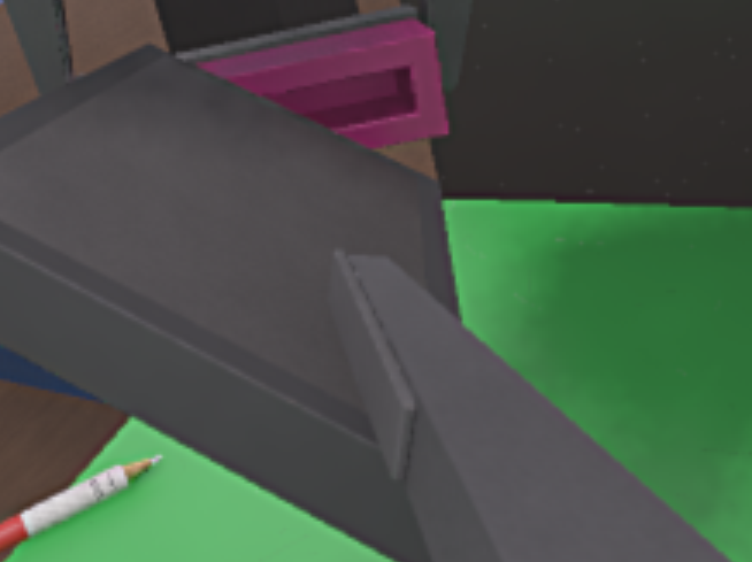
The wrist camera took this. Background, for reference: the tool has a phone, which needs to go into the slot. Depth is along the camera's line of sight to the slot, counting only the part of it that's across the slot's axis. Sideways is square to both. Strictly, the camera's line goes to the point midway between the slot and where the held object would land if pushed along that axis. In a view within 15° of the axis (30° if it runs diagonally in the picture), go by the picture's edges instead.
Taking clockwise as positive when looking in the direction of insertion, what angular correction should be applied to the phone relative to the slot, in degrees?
-35°
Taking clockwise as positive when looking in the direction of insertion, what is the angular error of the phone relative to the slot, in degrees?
35°
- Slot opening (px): [261, 121]
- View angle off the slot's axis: 17°
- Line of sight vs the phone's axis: 14°
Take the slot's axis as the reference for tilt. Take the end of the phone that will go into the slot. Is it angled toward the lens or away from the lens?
Away from the lens
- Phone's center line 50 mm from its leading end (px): [244, 196]
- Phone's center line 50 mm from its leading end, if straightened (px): [319, 220]
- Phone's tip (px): [280, 130]
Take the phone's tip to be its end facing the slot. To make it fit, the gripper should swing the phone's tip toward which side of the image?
Left
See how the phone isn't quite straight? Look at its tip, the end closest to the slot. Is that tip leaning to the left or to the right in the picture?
Right
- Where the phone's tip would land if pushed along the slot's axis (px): [275, 119]
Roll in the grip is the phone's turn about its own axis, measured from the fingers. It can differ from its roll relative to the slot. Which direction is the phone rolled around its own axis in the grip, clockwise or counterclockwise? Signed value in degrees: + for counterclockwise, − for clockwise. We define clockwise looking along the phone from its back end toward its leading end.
-21
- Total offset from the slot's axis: 0.31 cm
